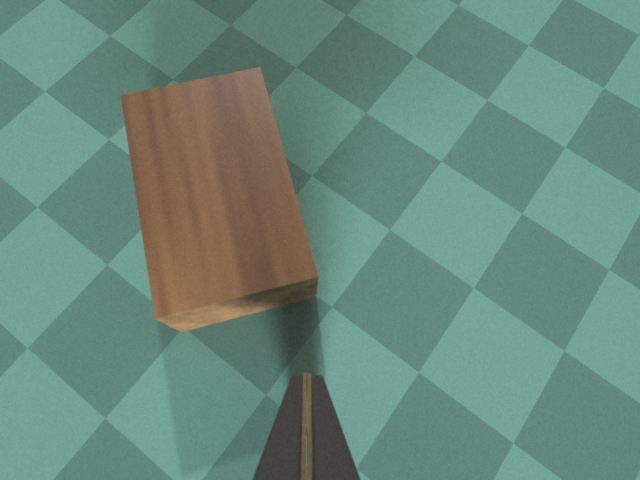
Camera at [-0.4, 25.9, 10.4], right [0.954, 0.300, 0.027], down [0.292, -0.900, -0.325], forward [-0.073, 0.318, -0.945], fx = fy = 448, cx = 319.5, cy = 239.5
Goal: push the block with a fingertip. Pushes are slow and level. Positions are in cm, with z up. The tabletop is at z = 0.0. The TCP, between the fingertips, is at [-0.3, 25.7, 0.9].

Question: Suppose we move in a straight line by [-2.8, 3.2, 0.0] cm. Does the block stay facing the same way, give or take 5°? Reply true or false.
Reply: true

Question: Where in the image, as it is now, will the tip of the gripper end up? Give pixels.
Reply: [234, 224]

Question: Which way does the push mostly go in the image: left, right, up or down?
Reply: up

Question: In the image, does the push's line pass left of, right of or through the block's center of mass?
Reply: Through it
